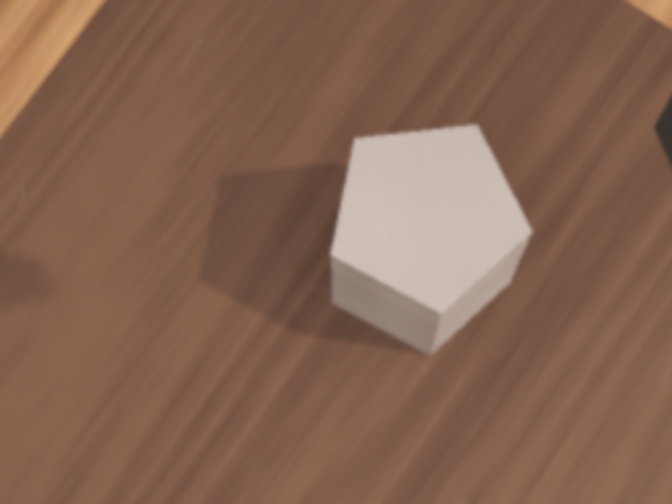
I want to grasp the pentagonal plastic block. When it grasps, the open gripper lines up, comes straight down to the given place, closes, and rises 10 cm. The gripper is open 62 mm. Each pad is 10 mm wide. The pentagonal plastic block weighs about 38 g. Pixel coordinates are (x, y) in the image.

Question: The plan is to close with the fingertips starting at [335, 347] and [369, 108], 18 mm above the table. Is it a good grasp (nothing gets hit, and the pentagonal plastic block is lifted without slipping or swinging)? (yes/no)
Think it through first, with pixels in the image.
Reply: Way in: clear.
The fingers overlap it by 12 mm from their tips.
Width at the pads: 33 mm
Once gripped, the pads press on it about 20° from head-on.
Weight: about 38 g
Center of mass: [422, 240], 18 mm horizontally from the middle of where it's gripped
The pads can hold that.
Answer: yes
